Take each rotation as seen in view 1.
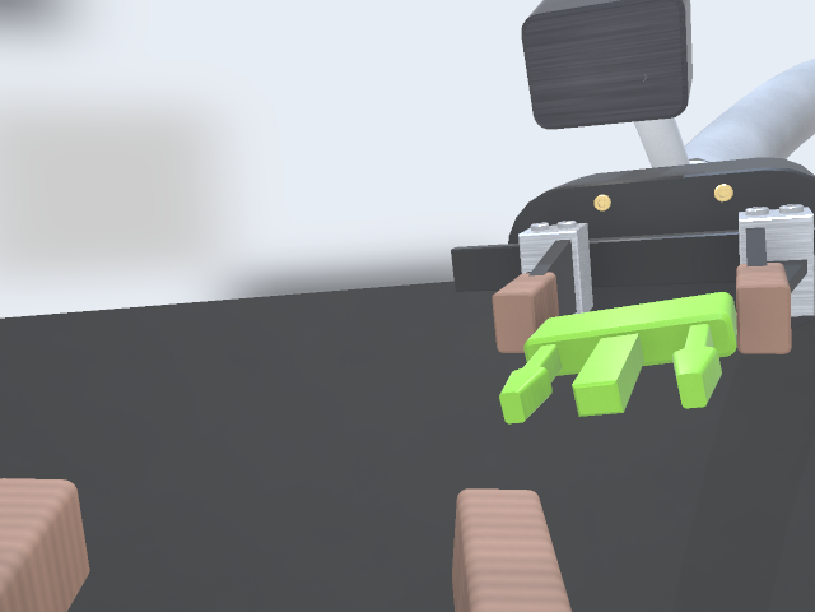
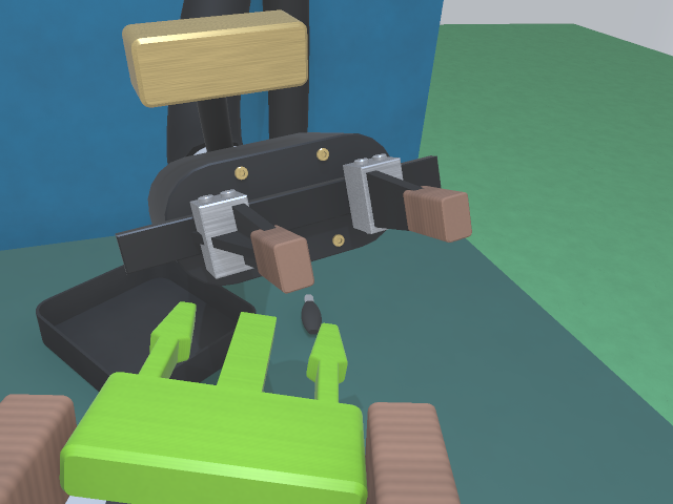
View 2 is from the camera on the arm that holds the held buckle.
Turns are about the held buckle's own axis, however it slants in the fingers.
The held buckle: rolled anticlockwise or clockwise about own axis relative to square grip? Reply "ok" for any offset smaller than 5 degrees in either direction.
anticlockwise
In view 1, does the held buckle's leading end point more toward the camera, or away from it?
toward
